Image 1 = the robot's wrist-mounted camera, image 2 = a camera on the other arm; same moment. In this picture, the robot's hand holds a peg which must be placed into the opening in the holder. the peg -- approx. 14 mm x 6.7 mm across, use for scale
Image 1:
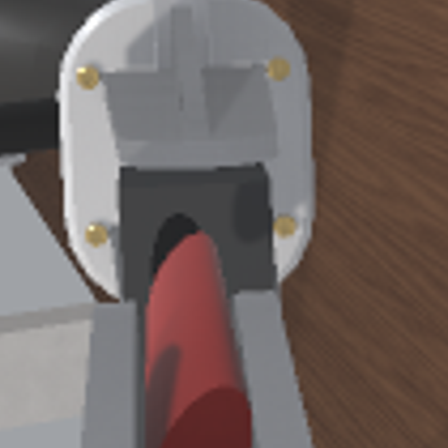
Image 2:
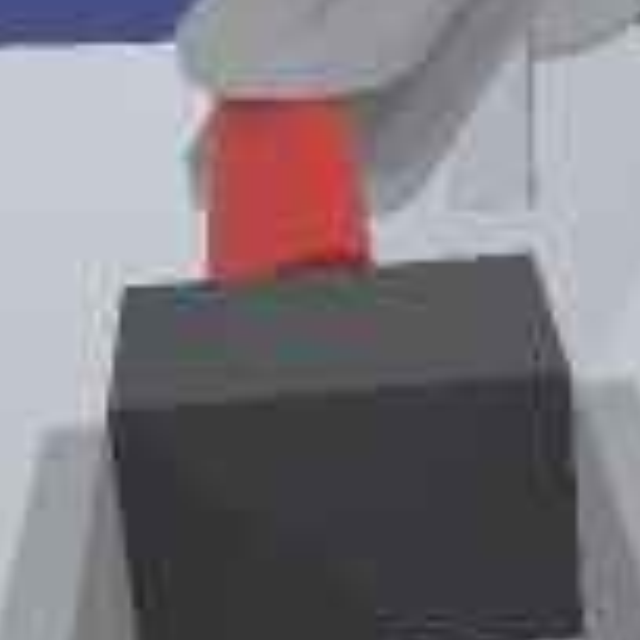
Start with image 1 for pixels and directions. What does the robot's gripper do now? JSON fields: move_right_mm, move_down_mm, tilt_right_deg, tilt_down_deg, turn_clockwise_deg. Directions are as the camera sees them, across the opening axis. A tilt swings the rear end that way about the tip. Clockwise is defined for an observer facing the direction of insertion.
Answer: {"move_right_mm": 0.0, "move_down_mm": 0.1, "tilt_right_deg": 0, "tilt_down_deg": 0, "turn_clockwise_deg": -26}
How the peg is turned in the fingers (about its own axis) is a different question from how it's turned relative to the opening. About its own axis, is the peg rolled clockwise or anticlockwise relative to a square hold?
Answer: Clockwise
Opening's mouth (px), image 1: [181, 271]
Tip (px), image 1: [182, 288]
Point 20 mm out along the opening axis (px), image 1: [184, 308]
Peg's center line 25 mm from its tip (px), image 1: [186, 341]
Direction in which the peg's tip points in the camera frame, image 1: [-0.01, -0.11, 0.99]
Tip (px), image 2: [288, 309]
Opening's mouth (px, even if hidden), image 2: [293, 369]
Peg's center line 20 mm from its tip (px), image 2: [284, 209]
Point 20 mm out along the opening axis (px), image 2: [287, 257]
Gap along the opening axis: 10 mm
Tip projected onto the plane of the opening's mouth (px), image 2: [291, 369]
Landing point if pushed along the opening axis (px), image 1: [181, 270]
